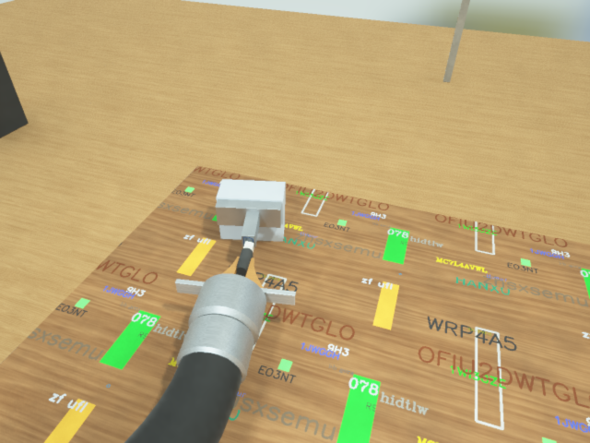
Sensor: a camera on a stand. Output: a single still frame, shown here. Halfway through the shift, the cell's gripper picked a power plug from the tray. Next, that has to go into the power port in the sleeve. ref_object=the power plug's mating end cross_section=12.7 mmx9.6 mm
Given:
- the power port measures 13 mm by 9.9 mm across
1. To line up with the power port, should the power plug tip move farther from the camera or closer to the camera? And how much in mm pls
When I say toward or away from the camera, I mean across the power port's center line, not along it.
1 mm closer
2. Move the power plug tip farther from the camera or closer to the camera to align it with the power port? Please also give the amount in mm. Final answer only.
1 mm closer
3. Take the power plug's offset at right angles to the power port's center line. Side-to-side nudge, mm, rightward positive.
-3 mm
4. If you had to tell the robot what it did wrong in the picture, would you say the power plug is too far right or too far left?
I'd say it's too far right.
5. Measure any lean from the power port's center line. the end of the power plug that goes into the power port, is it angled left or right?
right
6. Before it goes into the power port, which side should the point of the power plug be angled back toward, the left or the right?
It should be angled back toward the left.
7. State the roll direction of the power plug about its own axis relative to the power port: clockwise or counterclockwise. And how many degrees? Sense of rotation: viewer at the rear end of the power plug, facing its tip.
Hard to tell from this view: probably between 14 degrees clockwise and 17 degrees counterclockwise. I'd look again from closer, or from another side.
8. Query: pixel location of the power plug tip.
(249, 245)
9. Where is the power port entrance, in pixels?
(248, 241)
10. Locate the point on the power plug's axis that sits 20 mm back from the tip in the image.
(246, 256)
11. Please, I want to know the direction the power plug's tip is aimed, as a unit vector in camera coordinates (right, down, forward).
[0.12, -0.61, 0.79]
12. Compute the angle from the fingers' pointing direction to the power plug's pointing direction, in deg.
0
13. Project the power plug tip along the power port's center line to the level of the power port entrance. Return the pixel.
(250, 242)
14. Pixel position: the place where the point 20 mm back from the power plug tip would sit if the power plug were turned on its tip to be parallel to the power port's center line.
(247, 257)
